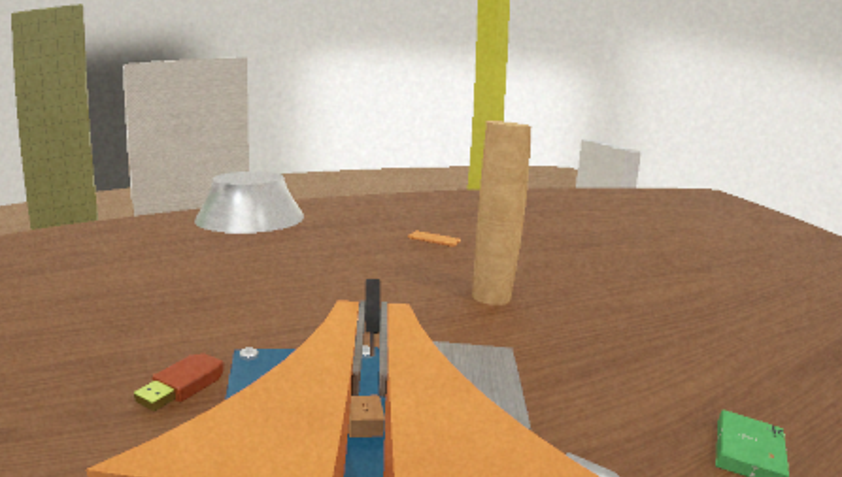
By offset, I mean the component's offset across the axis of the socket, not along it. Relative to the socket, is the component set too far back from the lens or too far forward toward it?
Too far forward toward the lens, 8.9 mm.

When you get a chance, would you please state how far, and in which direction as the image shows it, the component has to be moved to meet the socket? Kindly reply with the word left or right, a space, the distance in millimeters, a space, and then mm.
left 1.1 mm

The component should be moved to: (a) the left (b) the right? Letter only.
a

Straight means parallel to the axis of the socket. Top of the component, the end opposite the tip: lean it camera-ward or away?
Camera-ward
